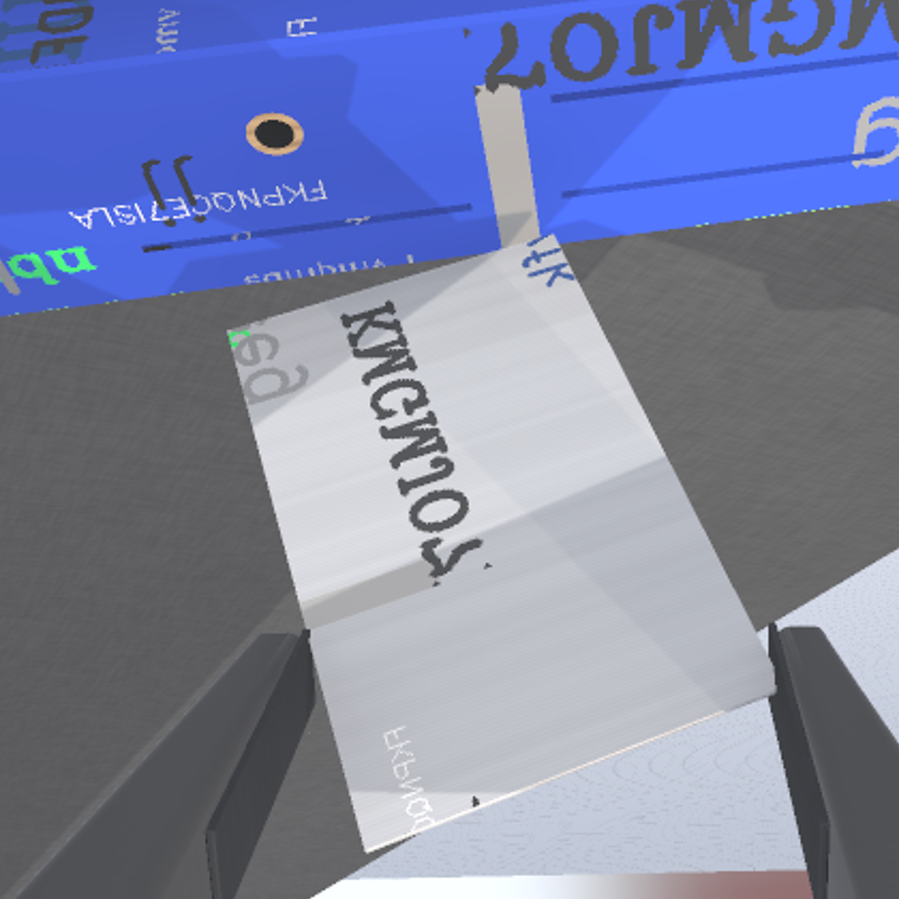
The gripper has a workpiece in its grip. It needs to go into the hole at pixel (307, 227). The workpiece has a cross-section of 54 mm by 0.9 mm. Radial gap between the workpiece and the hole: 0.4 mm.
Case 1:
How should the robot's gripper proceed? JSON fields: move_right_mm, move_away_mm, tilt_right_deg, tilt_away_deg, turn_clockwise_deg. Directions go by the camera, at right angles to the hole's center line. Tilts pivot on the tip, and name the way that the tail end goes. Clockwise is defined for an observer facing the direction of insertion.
{"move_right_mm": -13.8, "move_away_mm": 2.3, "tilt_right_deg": -13, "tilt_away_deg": 4, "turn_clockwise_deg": -2}
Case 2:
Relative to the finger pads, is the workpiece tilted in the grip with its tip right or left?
Left
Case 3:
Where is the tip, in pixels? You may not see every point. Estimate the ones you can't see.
(394, 281)
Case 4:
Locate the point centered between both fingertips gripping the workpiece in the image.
(540, 662)
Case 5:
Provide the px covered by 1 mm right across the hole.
6.2
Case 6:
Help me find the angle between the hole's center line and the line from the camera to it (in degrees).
47 deg
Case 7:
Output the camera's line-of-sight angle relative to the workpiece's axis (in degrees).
47 deg
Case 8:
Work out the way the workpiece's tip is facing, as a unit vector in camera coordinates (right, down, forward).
[-0.36, -0.72, 0.59]
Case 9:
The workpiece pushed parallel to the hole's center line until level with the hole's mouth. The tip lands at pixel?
(392, 219)
